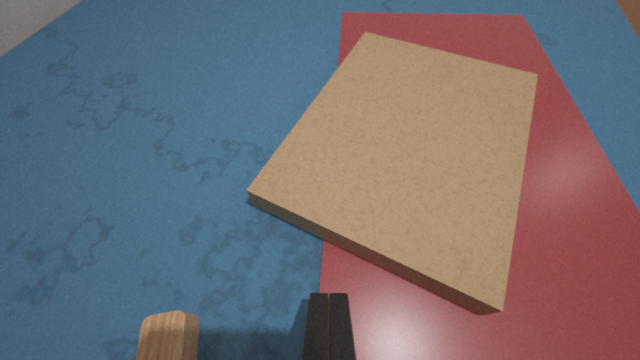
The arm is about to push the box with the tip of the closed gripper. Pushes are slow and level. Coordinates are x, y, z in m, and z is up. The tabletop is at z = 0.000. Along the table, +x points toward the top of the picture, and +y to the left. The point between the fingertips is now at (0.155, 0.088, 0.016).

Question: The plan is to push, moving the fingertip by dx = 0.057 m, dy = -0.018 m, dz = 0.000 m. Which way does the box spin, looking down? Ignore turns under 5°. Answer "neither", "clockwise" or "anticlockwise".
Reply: neither
